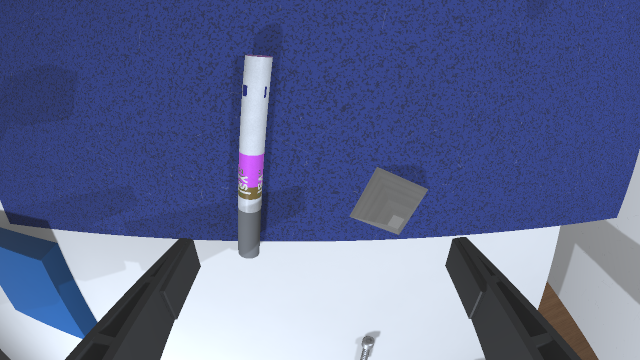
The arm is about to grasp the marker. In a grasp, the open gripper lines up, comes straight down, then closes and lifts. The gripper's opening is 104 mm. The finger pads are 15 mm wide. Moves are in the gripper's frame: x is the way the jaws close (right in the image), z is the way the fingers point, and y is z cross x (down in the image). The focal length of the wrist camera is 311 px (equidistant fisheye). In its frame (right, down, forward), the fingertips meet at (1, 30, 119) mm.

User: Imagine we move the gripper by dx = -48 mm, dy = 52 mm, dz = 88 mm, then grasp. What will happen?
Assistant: It's held firmly, and lifts cleanly.

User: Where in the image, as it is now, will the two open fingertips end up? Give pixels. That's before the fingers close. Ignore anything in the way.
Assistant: (192, 230) and (328, 233)

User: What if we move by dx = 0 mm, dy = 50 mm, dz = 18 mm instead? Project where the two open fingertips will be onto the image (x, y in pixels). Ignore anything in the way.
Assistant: (228, 302) and (417, 301)

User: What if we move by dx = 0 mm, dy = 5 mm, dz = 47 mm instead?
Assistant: (227, 206) and (418, 206)
